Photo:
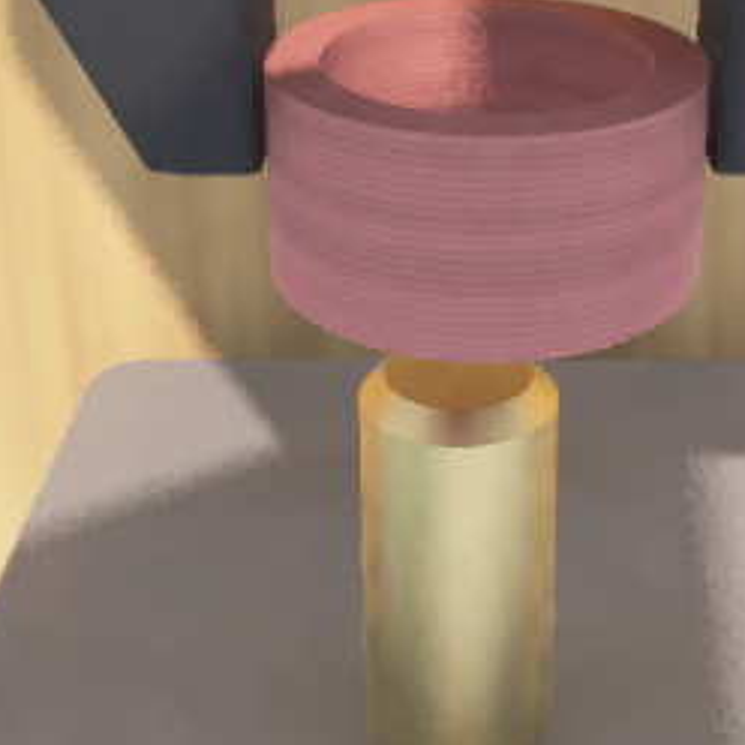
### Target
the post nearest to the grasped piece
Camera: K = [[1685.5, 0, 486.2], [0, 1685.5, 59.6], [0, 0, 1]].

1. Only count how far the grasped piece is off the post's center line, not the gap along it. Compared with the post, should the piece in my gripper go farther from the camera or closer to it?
It should go farther from the camera.
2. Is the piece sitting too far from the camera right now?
No
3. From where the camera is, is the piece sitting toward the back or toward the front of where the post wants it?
front
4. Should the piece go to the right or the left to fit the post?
It should go to the left.
